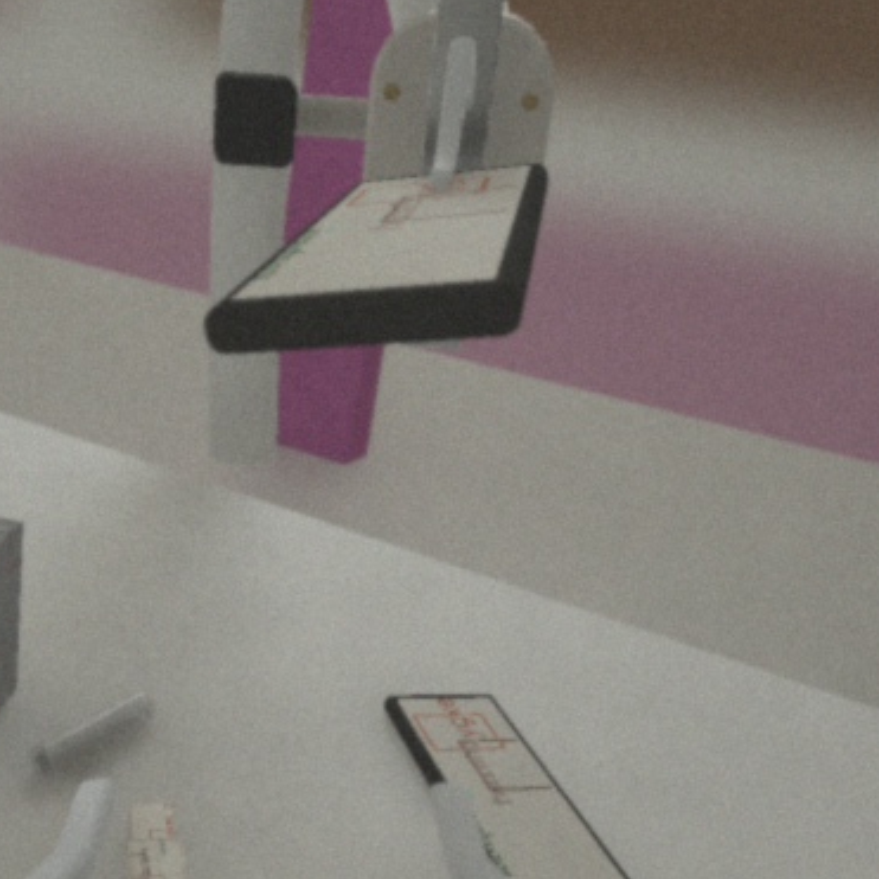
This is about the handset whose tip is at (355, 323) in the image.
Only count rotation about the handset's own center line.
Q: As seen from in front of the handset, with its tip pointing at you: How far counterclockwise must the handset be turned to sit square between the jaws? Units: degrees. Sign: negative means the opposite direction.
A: -10.7
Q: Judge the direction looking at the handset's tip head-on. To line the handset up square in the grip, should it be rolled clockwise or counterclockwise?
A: Clockwise
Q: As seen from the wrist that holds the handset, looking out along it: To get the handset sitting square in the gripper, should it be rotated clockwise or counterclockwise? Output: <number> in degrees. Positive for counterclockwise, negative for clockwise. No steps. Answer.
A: 10.7
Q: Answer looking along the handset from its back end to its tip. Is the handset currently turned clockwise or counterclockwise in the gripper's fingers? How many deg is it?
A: 10.7° clockwise
